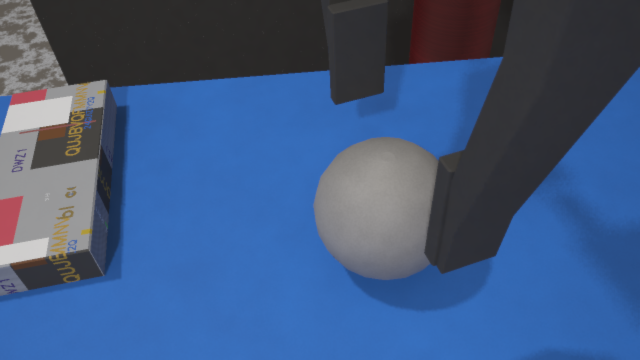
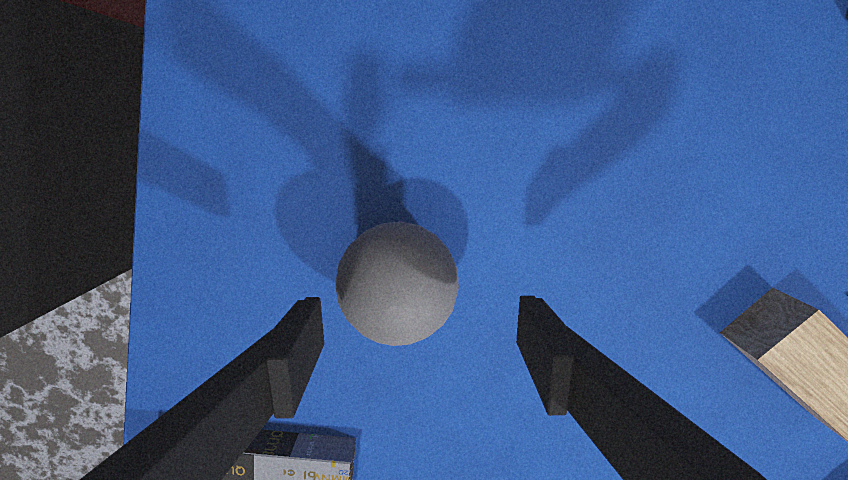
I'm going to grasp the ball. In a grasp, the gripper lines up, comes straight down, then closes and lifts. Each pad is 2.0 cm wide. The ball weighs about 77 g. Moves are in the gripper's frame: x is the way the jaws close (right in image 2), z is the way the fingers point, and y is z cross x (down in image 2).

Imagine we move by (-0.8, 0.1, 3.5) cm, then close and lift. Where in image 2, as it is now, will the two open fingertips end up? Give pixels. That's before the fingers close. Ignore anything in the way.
(324, 289) and (485, 287)

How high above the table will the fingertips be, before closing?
3.5 cm

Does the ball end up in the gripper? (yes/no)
yes

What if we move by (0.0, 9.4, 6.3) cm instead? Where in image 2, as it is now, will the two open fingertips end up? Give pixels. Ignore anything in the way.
(357, 402) and (484, 401)

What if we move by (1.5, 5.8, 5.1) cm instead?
(377, 365) and (515, 363)

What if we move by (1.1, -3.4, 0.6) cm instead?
(347, 239) and (547, 238)

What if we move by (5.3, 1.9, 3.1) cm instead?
(444, 322) and (603, 321)

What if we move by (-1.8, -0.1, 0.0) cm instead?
(280, 318) and (476, 317)

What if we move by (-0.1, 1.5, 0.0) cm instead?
(324, 351) and (513, 350)

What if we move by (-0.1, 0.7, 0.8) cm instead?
(326, 325) and (510, 323)

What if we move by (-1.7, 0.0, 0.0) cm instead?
(281, 321) and (476, 319)
